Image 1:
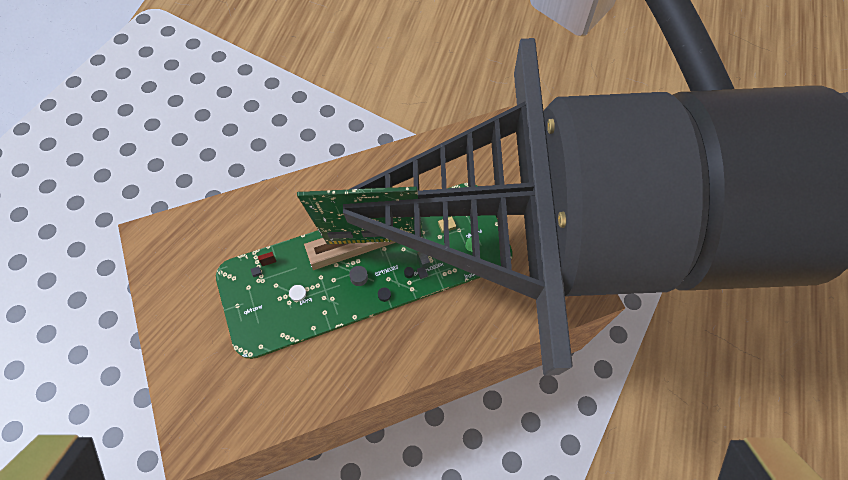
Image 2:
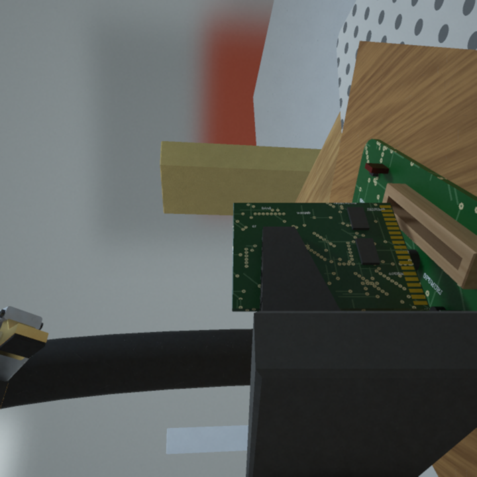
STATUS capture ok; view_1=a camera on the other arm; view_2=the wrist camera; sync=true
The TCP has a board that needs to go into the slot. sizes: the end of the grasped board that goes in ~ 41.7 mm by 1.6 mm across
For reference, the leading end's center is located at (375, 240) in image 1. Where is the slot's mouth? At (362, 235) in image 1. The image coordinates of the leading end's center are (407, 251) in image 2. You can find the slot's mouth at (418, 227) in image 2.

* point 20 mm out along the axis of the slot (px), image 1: (359, 213)
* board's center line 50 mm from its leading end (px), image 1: (357, 193)
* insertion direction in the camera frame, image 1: [-0.03, 0.43, 0.90]
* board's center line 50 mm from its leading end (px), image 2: (240, 251)
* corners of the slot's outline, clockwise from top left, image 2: (388, 195), (462, 258), (457, 270), (385, 205)
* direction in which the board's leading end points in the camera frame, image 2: [1.00, 0.00, 0.00]
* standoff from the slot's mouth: 3.6 mm
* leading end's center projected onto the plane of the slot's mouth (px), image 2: (418, 251)
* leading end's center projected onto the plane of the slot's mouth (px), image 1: (375, 244)

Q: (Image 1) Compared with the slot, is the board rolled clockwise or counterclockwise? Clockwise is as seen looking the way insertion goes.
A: clockwise

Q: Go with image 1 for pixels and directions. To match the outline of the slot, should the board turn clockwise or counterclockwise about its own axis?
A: counterclockwise

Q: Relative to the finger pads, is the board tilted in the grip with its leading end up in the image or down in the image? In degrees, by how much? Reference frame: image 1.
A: 0 degrees

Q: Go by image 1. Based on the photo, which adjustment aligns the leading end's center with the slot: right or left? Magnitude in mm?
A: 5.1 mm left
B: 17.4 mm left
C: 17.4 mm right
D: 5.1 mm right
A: A

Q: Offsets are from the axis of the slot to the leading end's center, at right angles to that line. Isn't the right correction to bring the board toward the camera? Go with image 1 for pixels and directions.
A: No

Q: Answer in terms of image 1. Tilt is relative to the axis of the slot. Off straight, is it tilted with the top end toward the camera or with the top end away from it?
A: Top toward

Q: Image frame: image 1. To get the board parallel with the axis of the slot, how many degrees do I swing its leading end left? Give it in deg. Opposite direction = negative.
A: 5

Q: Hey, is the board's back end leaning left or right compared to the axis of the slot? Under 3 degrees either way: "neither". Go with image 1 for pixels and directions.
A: left
